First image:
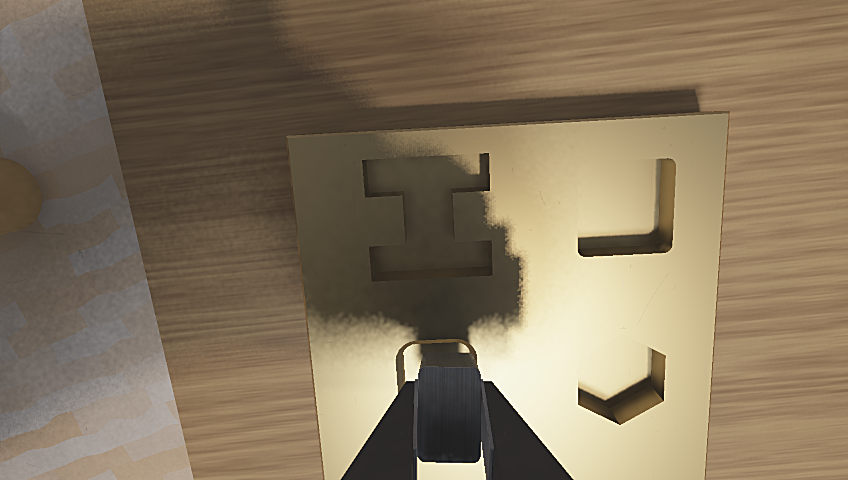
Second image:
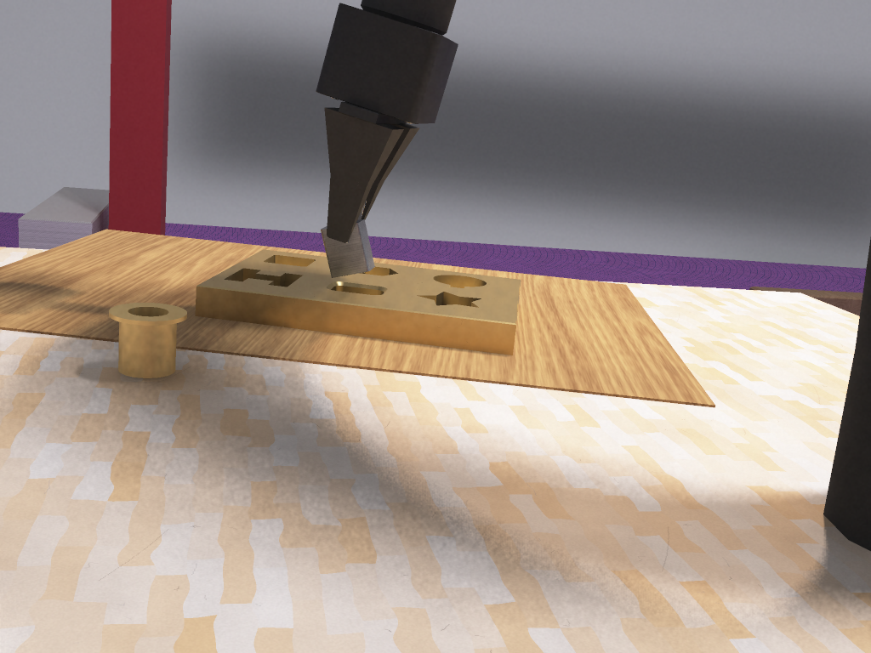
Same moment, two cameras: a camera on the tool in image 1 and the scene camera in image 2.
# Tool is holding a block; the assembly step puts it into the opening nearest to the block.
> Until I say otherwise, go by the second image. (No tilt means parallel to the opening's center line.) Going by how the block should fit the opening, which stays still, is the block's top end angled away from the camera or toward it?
The top end is angled 3 degrees away from the camera.

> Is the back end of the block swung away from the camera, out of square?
Yes

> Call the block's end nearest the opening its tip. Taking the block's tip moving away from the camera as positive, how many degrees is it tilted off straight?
-3°

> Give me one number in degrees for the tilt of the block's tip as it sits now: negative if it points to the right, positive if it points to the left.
-17°

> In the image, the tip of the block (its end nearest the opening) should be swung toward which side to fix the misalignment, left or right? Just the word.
left

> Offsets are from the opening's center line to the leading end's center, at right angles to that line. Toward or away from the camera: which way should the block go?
Toward the camera

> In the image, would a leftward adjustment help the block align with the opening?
No

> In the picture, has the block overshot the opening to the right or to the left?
It has overshot to the left.
